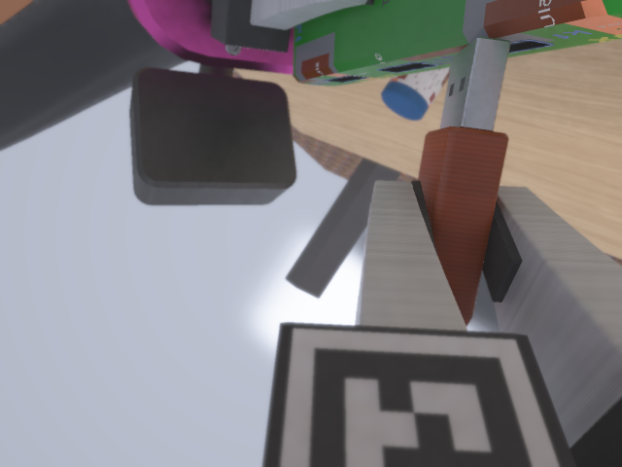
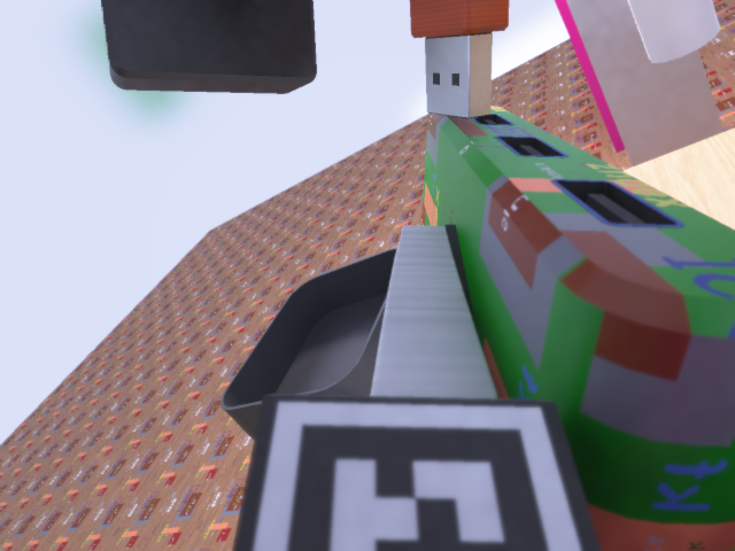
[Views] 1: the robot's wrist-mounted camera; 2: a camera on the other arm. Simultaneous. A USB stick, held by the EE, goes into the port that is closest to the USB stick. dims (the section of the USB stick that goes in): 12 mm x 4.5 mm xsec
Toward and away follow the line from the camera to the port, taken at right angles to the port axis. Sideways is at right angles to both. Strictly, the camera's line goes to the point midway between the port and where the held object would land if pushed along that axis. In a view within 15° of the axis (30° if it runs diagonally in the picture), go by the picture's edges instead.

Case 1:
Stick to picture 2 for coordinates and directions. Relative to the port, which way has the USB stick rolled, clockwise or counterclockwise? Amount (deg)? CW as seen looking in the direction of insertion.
27° counterclockwise

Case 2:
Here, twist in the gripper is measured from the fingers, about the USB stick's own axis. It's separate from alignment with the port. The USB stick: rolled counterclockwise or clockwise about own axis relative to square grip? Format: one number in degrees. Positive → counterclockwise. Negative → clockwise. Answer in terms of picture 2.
0

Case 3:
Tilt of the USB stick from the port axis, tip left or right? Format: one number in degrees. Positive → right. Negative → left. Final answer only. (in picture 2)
6

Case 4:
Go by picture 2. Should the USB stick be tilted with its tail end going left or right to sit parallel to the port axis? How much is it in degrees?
6° right
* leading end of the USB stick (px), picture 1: (479, 48)
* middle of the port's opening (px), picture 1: (503, 49)
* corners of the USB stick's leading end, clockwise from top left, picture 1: (452, 56), (478, 35), (512, 40), (480, 59)
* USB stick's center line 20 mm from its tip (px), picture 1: (453, 185)
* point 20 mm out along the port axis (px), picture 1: (486, 182)
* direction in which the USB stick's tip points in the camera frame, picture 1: [0.13, -0.98, -0.17]
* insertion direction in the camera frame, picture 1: [0.04, -0.98, -0.22]
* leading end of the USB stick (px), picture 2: (457, 114)
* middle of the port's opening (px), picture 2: (488, 119)
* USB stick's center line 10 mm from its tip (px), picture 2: (457, 48)
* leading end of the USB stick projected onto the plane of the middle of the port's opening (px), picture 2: (457, 118)
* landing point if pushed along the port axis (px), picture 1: (479, 44)

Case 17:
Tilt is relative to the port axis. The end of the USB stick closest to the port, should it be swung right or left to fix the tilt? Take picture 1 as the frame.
It should be swung left.
